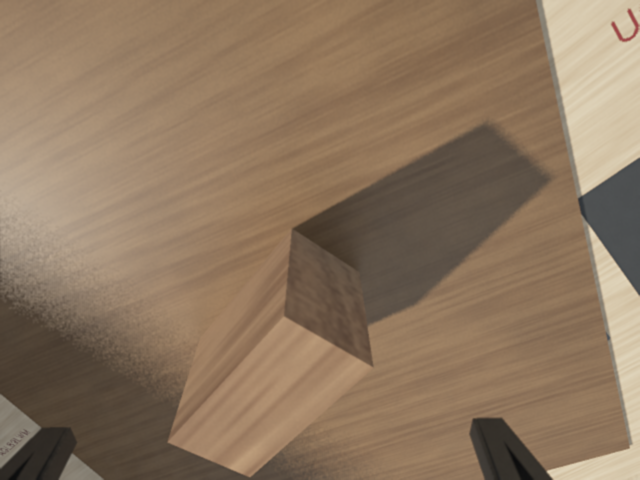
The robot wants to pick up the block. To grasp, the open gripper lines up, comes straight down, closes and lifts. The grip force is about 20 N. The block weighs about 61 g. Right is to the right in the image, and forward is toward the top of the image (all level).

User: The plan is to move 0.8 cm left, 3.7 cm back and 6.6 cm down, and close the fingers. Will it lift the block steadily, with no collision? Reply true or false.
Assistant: true

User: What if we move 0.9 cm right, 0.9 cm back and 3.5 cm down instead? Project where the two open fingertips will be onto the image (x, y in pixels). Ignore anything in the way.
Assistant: (179, 340) and (460, 334)

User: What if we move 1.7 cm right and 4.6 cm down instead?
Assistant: (211, 289) and (482, 283)

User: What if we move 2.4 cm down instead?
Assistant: (120, 346) and (440, 339)

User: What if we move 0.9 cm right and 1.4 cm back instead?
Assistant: (137, 479) and (503, 471)
